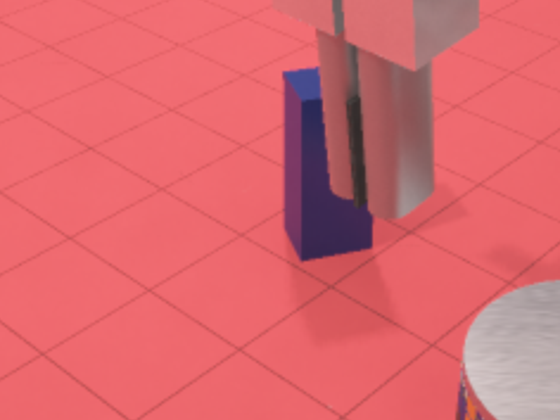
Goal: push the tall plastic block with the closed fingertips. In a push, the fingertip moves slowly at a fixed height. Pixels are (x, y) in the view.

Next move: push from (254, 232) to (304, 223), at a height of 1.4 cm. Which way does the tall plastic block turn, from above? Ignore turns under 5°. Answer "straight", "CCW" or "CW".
CCW
